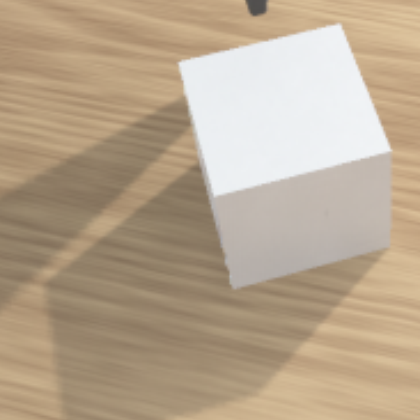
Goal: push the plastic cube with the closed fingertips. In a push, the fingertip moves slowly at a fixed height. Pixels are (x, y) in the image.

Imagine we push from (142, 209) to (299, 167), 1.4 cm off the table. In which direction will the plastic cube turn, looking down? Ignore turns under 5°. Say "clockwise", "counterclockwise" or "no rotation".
no rotation
